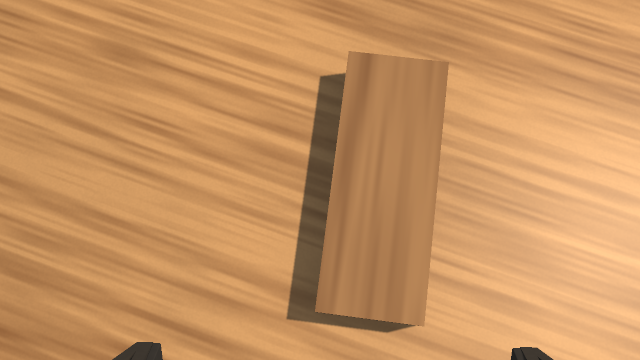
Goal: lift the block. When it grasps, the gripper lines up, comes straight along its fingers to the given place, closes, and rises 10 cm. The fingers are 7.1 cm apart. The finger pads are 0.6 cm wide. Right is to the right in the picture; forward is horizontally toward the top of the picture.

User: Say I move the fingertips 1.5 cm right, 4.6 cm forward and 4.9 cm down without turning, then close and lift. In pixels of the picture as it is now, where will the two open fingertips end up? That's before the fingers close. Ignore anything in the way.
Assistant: [263, 183] and [504, 185]

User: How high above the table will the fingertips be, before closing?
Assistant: 0.8 cm

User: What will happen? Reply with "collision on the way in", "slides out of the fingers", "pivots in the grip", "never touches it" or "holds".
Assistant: holds

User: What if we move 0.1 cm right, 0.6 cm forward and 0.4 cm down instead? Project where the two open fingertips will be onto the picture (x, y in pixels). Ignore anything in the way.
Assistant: [174, 324] and [509, 328]

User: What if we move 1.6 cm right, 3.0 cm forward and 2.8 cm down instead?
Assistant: [258, 227] and [534, 230]
